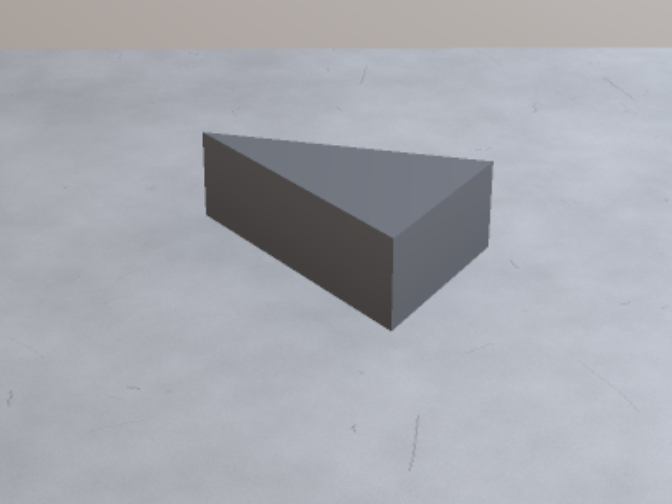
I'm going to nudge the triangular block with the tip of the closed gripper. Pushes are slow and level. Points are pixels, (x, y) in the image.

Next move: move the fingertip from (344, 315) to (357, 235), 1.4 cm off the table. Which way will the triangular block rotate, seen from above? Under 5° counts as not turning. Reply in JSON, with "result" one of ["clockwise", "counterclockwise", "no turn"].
{"result": "counterclockwise"}
